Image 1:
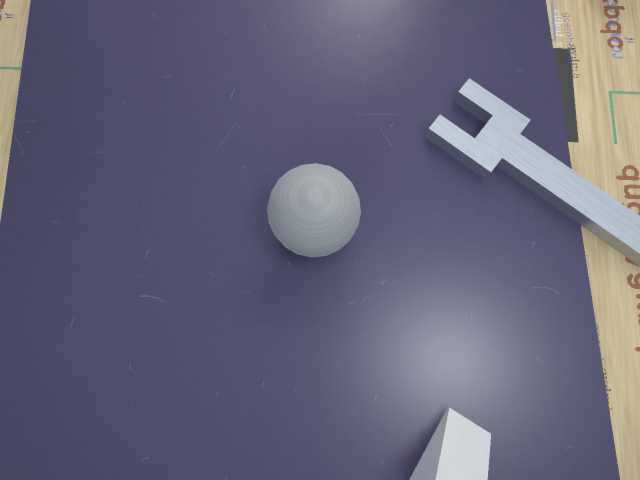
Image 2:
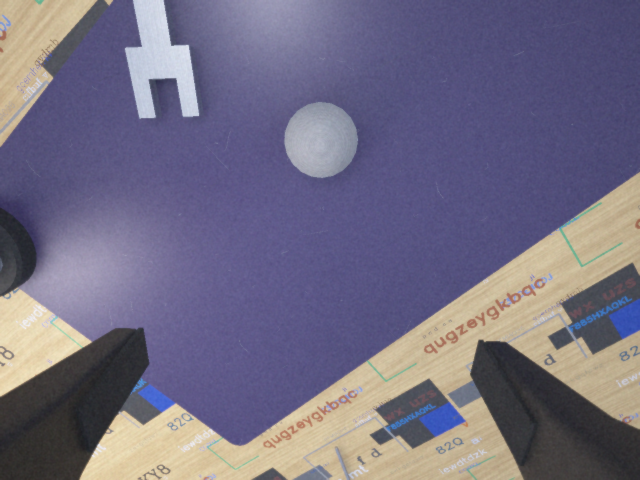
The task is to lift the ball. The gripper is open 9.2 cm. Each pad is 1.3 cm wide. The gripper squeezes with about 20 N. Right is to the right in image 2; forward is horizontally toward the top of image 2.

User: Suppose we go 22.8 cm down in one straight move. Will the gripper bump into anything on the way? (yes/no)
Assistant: yes
